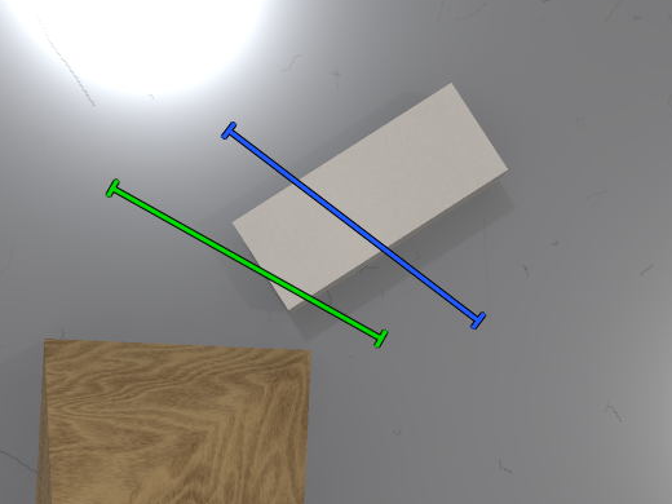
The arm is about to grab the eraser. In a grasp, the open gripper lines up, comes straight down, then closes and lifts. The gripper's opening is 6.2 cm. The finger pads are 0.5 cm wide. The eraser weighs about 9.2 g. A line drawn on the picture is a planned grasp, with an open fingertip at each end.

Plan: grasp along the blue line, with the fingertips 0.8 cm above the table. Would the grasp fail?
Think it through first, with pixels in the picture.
Open fingertips: [228, 130] and [478, 320]
Way in: clear.
The fingers overlap it by 0.3 cm from their tips.
Width at the pads: 2.2 cm
Once gripped, the pads press on it about 15° from head-on.
Weight: about 9.2 g
Center of mass: [369, 200], 0.7 cm horizontally from the middle of where it's gripped
The pads can hold that.
Answer: No
